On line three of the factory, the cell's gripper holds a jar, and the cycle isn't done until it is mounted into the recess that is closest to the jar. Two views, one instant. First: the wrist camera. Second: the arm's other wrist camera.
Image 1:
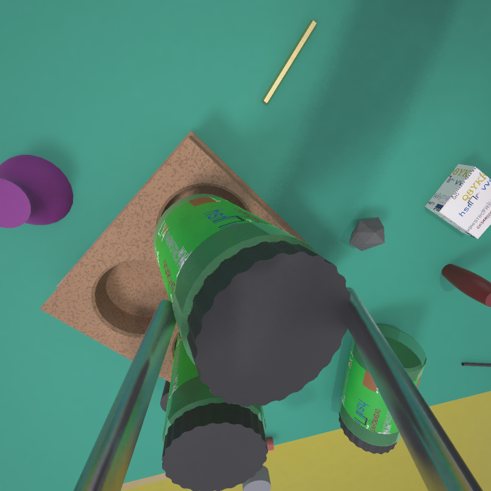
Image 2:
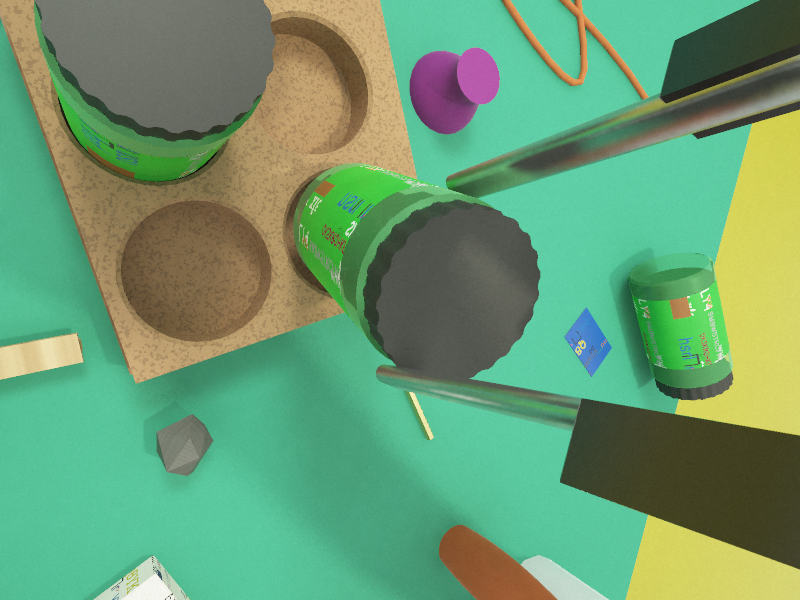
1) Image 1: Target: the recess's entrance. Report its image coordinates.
(206, 232)

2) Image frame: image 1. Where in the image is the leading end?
(201, 239)

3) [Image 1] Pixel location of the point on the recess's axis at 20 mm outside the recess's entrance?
(206, 242)

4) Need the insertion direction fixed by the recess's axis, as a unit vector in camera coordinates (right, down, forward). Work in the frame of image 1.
[-0.12, -0.37, 0.92]

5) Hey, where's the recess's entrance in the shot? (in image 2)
(347, 234)

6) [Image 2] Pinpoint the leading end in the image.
(354, 226)

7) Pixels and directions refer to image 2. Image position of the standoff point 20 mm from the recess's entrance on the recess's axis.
(363, 232)

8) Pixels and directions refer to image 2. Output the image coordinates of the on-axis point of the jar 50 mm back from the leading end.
(391, 251)

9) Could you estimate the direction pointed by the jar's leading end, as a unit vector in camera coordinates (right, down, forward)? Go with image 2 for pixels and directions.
[-0.39, -0.34, 0.85]

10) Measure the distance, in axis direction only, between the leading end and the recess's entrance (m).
0.0093 m

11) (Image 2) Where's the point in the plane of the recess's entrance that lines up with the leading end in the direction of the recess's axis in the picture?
(346, 227)

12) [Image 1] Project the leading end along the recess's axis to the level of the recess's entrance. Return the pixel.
(202, 234)

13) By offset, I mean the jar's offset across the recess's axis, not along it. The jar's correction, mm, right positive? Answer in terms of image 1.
2.9 mm

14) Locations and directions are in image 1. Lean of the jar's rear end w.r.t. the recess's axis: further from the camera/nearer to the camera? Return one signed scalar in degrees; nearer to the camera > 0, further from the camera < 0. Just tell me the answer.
5

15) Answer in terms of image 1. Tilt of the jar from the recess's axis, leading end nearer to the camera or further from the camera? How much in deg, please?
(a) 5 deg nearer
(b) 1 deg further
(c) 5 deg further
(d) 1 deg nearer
c

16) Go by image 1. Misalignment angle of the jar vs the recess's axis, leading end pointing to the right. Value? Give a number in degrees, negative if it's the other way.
-15

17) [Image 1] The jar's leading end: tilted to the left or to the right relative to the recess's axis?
Left

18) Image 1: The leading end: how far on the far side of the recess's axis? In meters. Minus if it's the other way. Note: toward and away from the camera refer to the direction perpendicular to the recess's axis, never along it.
0.0023

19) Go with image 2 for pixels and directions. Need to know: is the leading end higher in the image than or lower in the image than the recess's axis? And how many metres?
Higher, 0.0036 m

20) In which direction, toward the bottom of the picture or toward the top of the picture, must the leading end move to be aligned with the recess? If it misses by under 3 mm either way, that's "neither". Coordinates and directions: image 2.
Down
